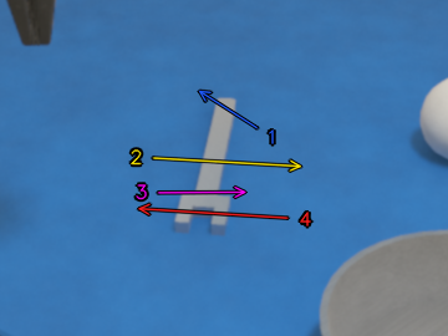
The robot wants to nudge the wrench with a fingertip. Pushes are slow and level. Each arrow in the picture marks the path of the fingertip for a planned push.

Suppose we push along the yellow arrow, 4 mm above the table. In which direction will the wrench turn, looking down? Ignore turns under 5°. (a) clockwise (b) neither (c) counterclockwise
a
